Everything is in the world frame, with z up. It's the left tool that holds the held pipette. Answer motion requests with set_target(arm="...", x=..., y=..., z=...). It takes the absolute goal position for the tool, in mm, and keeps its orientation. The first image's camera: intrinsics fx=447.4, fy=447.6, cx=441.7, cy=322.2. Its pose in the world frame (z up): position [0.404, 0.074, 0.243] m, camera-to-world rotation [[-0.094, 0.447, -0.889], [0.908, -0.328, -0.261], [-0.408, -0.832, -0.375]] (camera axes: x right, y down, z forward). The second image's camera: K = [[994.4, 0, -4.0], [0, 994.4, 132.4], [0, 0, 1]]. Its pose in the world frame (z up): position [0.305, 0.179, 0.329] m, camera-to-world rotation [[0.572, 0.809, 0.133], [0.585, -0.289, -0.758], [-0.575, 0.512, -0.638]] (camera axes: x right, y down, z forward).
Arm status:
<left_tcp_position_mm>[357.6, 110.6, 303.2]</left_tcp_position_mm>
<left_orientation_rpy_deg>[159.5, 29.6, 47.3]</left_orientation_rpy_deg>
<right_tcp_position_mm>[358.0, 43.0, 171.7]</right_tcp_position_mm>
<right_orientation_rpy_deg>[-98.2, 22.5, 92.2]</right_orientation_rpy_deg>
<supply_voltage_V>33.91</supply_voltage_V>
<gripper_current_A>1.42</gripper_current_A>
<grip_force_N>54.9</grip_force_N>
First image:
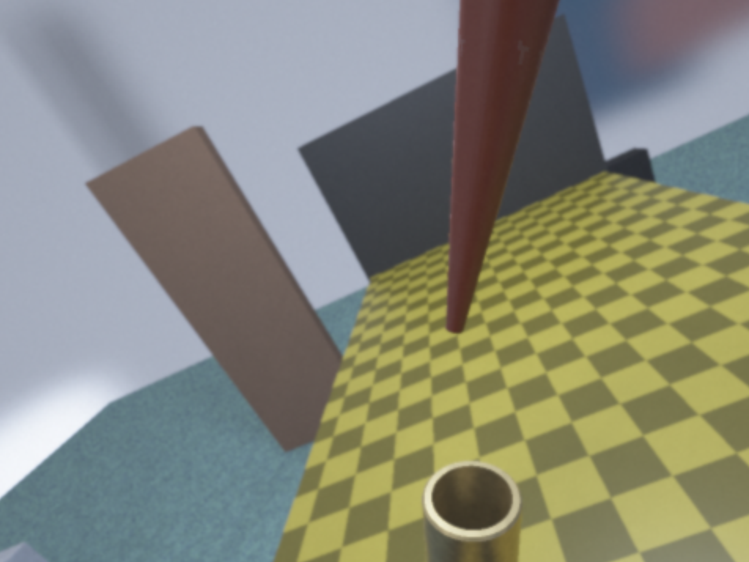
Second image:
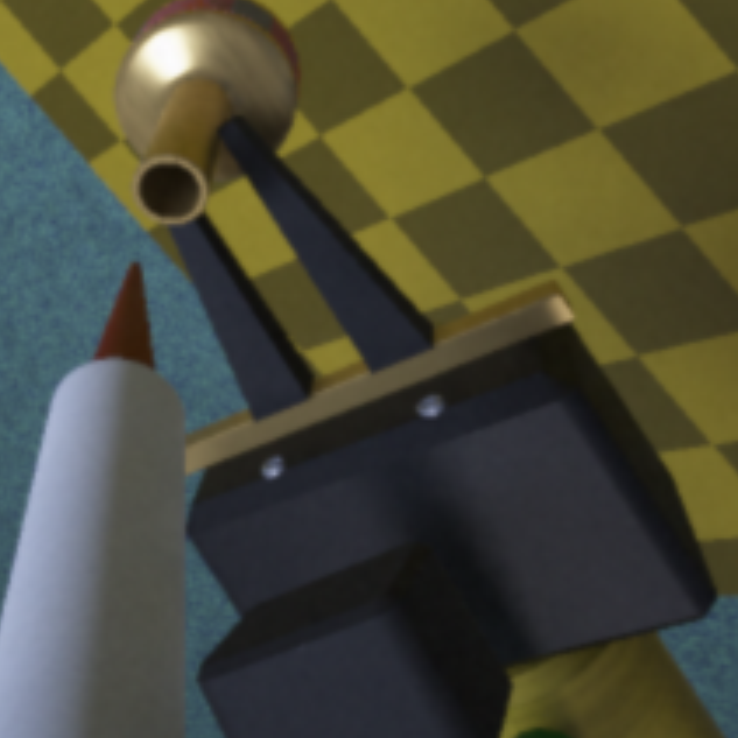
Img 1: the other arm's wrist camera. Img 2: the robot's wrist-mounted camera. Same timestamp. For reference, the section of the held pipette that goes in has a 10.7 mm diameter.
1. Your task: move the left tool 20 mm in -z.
set_target(arm="left", x=357.6, y=110.6, z=283.2)
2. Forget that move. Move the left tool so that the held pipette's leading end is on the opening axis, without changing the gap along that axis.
set_target(arm="left", x=357.1, y=112.4, z=302.4)
